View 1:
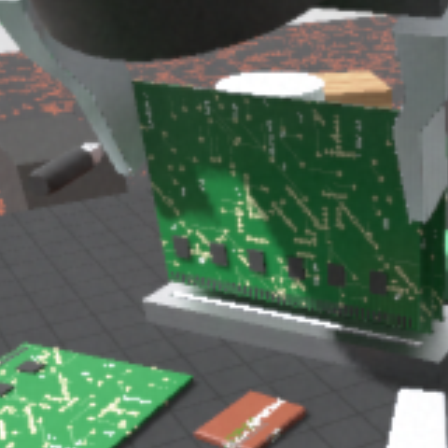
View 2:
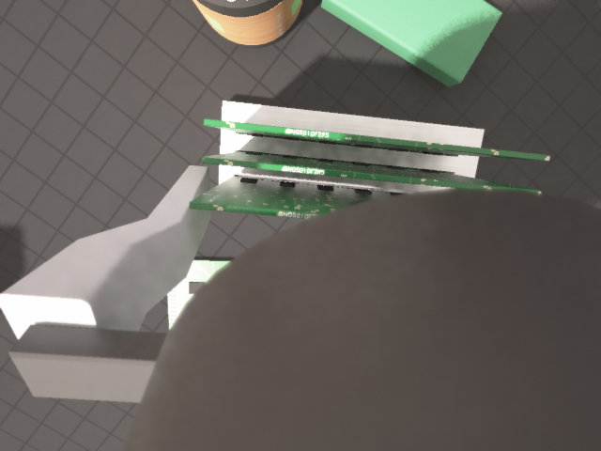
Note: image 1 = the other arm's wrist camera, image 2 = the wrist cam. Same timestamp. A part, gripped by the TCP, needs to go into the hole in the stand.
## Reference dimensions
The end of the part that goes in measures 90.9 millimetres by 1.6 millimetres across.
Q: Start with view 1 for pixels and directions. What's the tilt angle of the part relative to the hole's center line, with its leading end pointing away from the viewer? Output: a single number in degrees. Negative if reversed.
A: 0
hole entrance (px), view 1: (290, 318)
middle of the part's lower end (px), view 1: (289, 304)
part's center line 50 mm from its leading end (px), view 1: (272, 140)
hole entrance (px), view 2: (343, 187)
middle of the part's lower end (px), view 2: (345, 189)
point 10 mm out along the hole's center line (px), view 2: (346, 190)
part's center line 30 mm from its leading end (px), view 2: (358, 201)
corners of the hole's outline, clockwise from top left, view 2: (238, 175), (445, 195), (444, 199), (238, 180)
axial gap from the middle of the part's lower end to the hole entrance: 4.9 mm
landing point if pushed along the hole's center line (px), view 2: (343, 187)
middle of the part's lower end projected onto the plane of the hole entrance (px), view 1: (290, 318)
